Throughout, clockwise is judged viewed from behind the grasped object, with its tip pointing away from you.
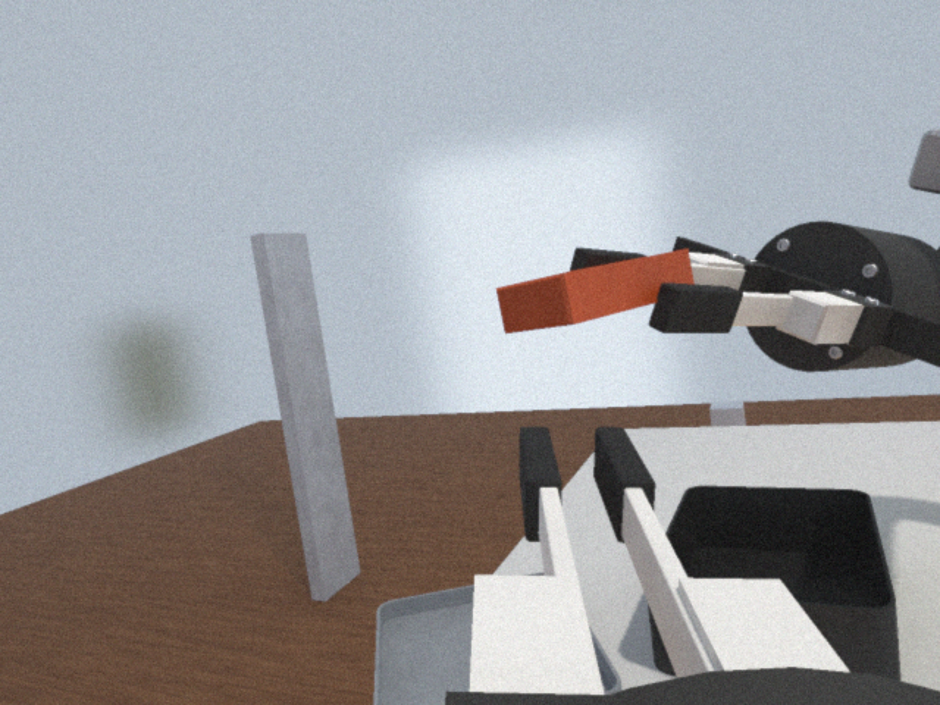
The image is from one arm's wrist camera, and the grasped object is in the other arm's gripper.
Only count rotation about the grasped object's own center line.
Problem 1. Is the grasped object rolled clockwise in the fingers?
yes
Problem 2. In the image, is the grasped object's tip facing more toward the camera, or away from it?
toward
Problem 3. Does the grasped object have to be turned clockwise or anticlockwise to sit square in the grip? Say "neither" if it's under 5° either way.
anticlockwise
